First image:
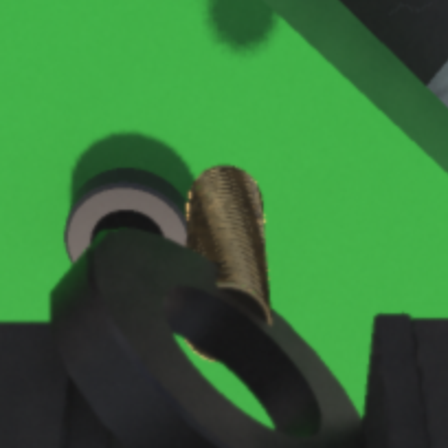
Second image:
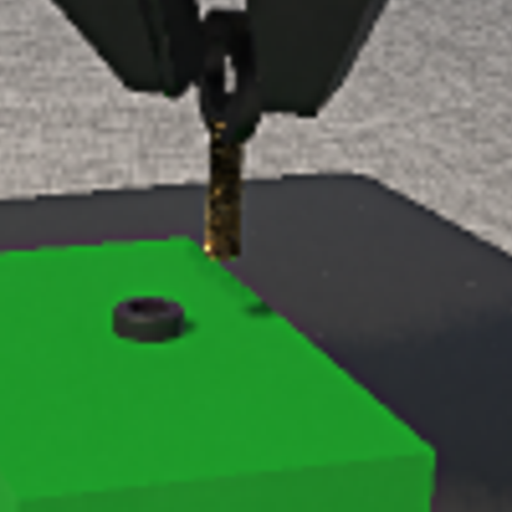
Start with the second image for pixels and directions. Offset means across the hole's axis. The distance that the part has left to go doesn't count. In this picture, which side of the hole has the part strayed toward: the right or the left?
It has strayed toward the right.
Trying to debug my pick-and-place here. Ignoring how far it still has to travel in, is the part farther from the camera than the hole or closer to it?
Farther
